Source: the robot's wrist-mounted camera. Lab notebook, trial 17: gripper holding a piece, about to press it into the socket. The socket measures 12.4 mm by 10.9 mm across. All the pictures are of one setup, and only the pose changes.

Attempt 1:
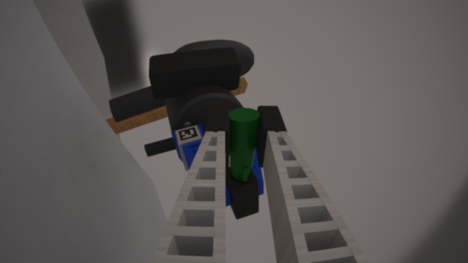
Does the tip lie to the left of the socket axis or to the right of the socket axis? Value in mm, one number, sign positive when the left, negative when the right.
-0.4
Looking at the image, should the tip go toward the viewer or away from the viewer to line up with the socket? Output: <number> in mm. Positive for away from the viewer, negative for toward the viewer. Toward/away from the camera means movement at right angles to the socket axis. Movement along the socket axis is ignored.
0.4

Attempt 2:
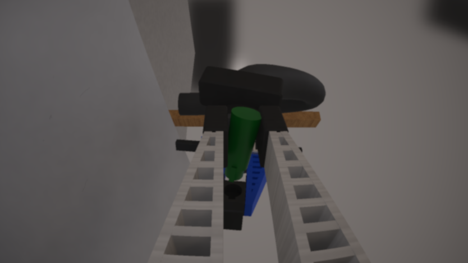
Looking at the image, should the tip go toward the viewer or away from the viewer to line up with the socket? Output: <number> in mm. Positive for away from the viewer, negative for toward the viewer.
5.8

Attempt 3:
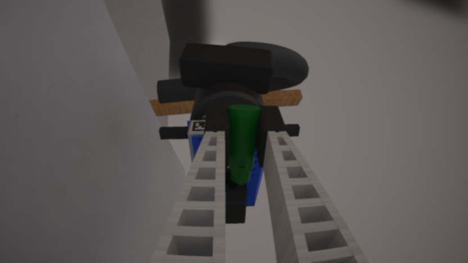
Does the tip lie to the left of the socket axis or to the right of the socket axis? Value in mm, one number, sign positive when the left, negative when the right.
-4.1
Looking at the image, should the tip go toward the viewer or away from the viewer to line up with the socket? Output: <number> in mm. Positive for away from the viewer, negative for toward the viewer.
1.4

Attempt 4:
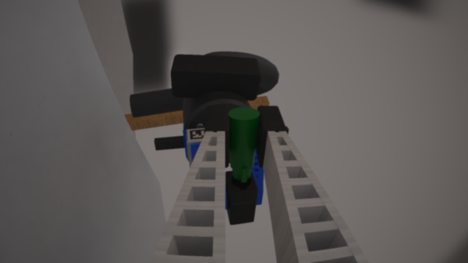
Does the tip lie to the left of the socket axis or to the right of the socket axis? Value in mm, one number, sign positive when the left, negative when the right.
0.0
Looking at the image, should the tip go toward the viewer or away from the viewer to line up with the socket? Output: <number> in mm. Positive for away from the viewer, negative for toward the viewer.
-0.1

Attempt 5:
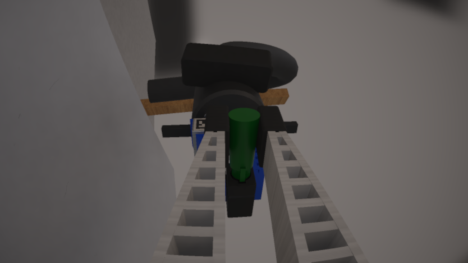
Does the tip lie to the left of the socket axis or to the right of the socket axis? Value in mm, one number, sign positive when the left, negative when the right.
-0.1
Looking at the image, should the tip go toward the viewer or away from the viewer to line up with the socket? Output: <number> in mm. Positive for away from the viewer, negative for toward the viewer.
-0.1

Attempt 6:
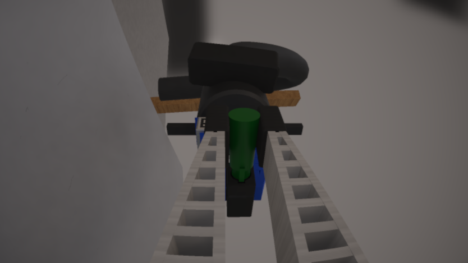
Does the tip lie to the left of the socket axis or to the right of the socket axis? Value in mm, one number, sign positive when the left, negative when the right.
0.0
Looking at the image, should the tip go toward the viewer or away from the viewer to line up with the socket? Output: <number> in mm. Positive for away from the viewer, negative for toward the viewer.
0.0

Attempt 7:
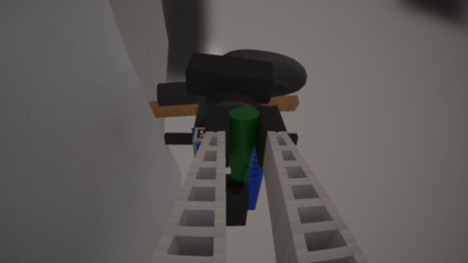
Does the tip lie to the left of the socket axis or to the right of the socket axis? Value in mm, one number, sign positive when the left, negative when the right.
-2.1
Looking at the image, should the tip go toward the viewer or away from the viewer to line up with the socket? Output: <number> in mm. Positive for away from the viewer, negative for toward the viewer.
0.2

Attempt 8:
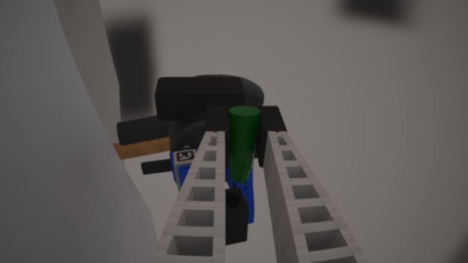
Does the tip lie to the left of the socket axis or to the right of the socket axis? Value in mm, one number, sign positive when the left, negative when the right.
-4.4
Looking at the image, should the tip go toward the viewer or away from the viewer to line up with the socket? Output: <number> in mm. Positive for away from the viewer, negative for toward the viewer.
-5.1
